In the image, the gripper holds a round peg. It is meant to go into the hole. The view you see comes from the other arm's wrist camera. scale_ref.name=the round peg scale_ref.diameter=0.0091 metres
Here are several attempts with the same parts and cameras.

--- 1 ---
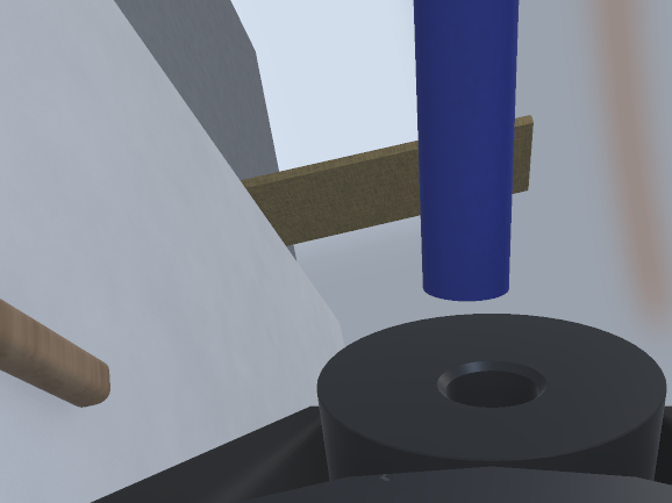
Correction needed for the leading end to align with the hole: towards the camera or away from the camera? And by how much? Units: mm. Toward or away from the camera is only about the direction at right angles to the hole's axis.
4.4 mm away
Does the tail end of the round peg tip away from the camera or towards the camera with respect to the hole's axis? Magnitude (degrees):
1 deg towards
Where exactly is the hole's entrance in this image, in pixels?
[492, 382]
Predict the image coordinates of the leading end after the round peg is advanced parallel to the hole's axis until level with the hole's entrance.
[468, 398]

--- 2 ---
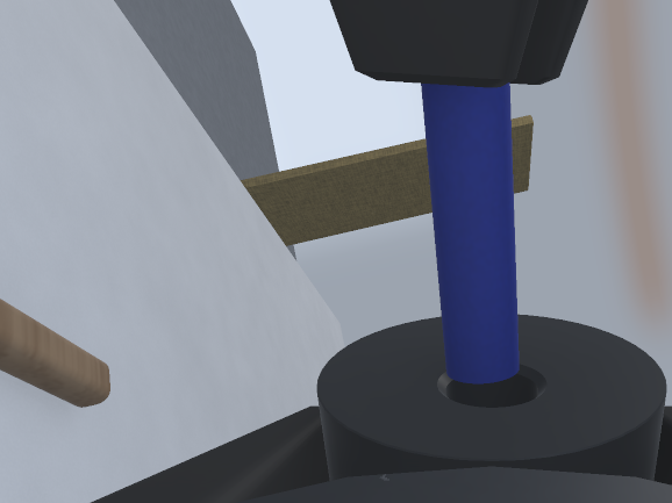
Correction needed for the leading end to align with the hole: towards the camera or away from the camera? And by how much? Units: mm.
2.4 mm towards
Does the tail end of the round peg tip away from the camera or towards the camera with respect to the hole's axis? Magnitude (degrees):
2 deg away
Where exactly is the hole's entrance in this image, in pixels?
[492, 382]
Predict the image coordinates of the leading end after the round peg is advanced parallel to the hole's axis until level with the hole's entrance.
[482, 374]

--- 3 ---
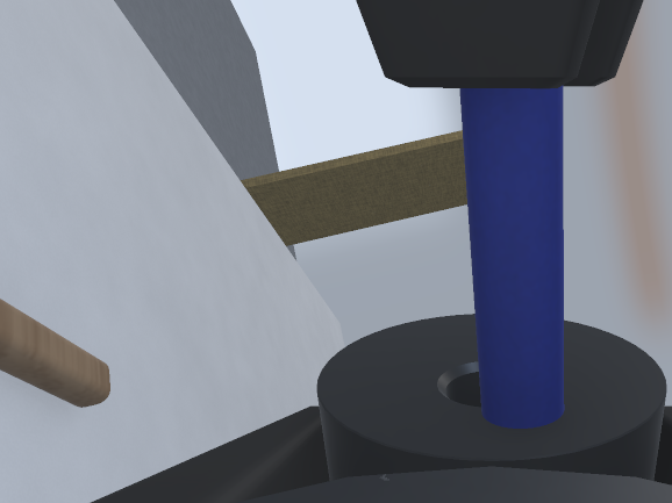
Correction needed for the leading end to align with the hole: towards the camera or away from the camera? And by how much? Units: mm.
7.8 mm away
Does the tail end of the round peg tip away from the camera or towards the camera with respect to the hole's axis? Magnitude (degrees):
2 deg away
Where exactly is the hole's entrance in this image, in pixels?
[492, 382]
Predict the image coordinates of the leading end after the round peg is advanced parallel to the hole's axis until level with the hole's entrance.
[522, 413]

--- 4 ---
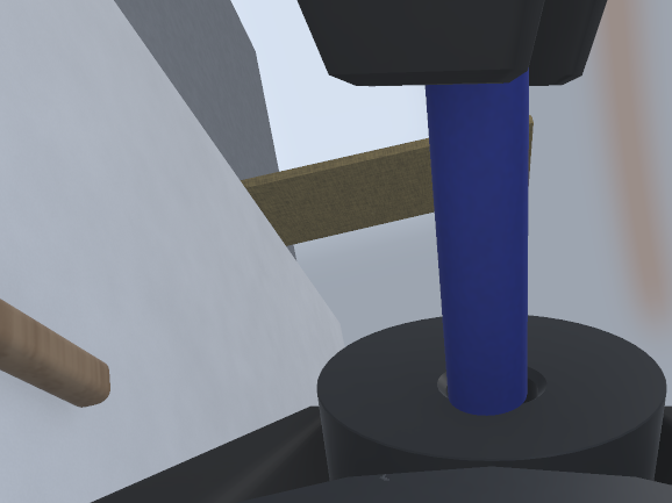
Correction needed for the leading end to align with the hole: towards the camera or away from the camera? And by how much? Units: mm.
4.3 mm away
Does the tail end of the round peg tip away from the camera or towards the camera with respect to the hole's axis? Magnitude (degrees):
6 deg towards
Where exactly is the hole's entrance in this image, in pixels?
[492, 382]
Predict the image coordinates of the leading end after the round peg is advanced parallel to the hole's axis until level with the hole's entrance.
[487, 398]

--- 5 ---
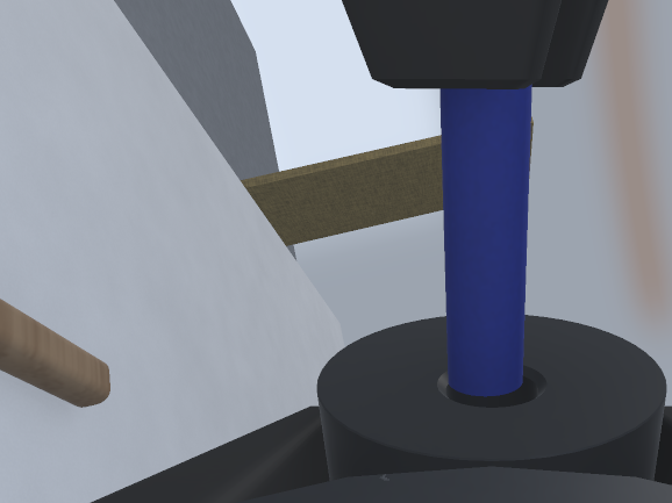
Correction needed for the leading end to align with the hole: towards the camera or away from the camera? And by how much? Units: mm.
0.3 mm towards
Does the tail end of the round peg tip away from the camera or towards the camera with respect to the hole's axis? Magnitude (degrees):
0 deg
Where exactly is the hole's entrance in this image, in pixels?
[492, 382]
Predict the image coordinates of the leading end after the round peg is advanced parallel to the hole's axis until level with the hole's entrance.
[485, 381]

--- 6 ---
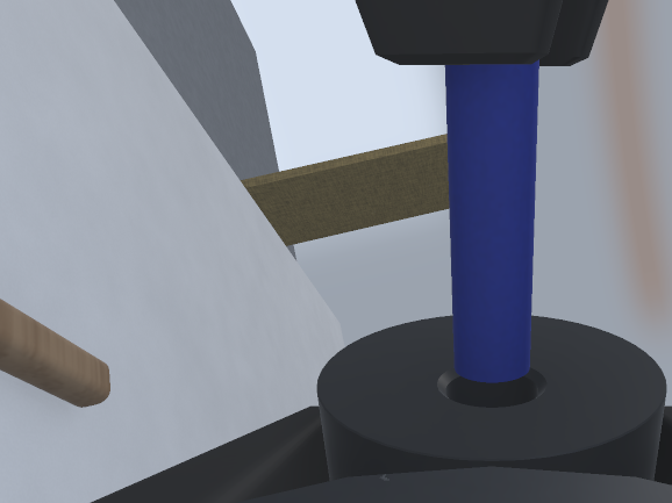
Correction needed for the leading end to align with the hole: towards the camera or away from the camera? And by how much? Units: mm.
0.0 mm
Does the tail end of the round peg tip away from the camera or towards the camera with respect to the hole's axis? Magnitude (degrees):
0 deg
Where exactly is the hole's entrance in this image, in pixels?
[492, 382]
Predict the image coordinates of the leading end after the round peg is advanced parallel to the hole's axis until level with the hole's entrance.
[492, 382]

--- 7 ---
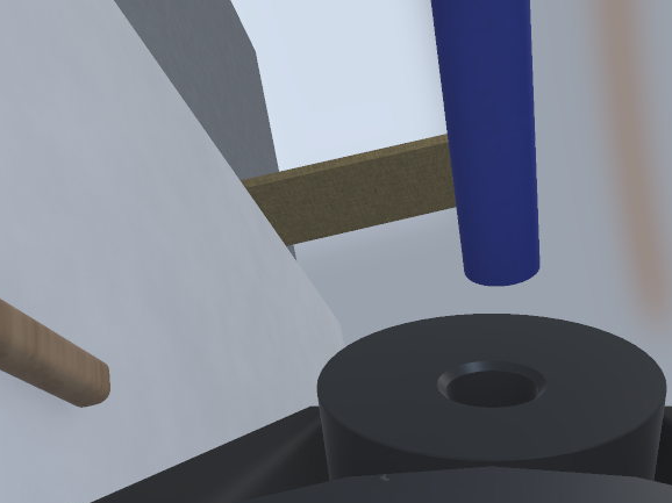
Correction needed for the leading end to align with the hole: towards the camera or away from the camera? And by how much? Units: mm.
5.1 mm towards
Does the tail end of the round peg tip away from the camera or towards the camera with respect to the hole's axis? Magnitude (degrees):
12 deg towards
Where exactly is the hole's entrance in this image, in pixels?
[492, 382]
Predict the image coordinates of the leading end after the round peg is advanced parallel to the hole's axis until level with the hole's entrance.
[501, 365]

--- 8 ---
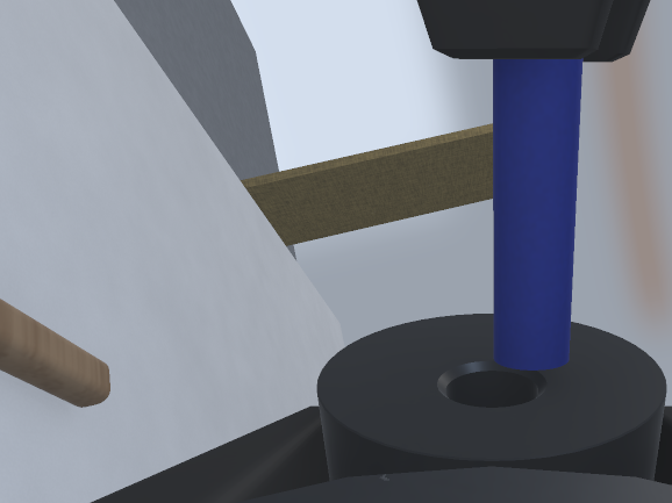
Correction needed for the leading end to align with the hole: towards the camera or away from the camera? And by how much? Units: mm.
1.2 mm towards
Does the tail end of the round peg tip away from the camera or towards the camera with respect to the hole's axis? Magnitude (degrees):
5 deg away
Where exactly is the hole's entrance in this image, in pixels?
[492, 382]
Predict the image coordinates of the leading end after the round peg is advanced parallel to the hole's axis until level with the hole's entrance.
[530, 379]
